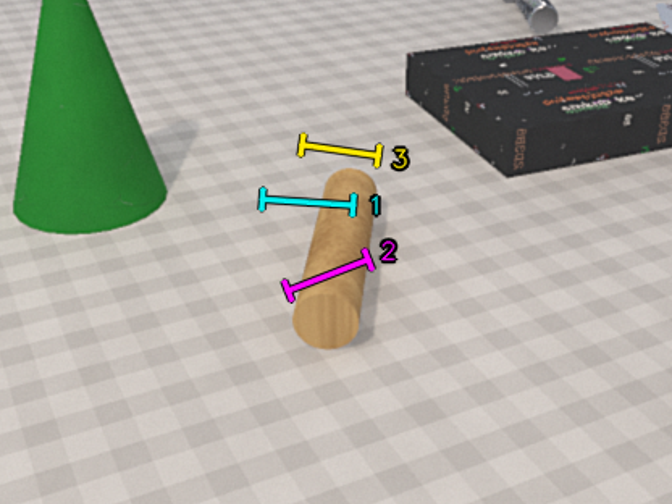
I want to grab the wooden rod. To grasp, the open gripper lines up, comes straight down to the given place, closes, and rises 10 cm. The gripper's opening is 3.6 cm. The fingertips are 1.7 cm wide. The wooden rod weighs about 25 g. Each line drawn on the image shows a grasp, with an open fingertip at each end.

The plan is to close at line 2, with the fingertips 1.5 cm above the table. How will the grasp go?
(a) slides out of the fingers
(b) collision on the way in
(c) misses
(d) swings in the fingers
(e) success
b
